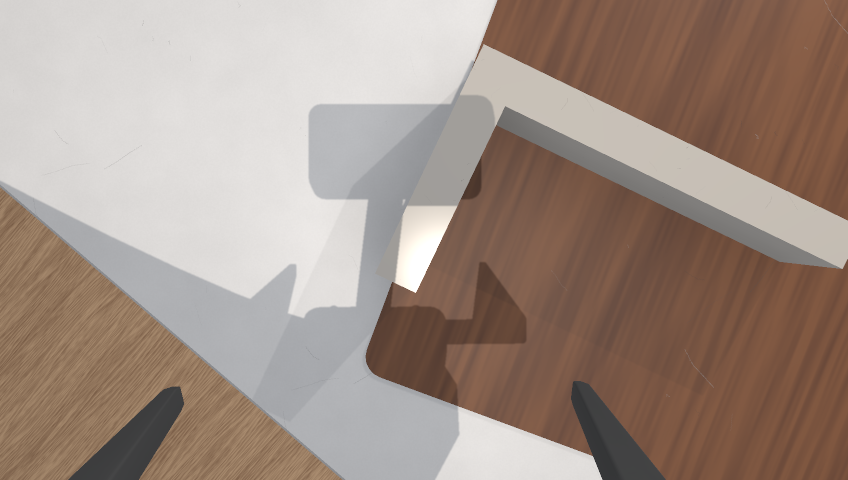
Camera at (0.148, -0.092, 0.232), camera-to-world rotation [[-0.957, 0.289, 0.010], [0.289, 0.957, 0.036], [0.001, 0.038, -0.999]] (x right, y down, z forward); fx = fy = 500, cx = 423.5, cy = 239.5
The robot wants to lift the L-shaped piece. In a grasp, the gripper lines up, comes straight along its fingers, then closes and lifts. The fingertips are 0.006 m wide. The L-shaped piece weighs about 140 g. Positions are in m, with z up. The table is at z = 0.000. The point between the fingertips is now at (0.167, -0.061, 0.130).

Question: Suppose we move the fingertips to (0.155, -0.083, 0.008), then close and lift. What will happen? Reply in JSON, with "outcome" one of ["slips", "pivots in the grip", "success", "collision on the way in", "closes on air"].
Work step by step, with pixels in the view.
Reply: Open fingertips: (324, 245) and (503, 243)
Their height above the table: 0.008 m
Way in: clear.
The fingers overlap it by 0.029 m from their tips.
Width at the pads: 0.025 m
Once gripped, the pads press on it about 10° from head-on.
Weight: about 140 g
Center of mass: (577, 172)
That's more twist than the pads can resist.
Answer: {"outcome": "pivots in the grip"}

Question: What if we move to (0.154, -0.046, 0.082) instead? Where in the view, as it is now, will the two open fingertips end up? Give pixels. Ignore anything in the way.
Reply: (316, 374) and (581, 370)

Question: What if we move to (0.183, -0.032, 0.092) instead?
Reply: (226, 460) and (508, 456)

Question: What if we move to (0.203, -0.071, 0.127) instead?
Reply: (11, 391) and (389, 386)

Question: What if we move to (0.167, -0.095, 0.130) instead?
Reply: (129, 232) and (523, 227)

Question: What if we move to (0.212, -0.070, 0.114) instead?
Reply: (23, 387) and (359, 383)

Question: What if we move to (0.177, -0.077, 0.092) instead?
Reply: (194, 304) and (480, 300)

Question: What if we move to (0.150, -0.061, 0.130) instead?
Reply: (260, 372) and (650, 367)
